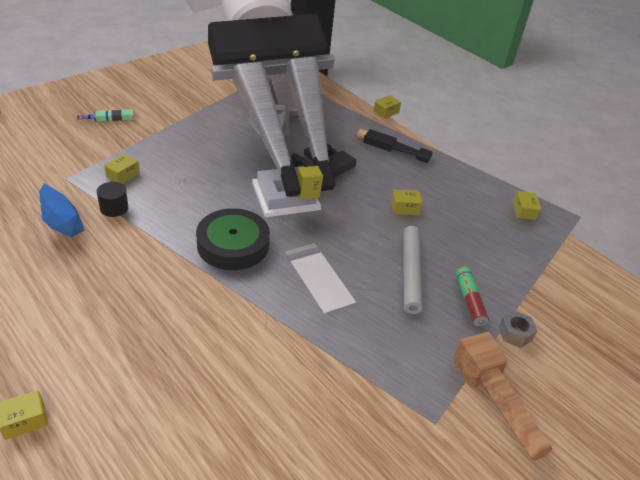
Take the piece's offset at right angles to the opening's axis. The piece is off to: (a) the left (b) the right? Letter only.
b
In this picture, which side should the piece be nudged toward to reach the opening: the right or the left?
It should be nudged toward the left.
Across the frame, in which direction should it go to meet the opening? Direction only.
left
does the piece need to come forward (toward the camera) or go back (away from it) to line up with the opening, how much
back, 14.0 mm
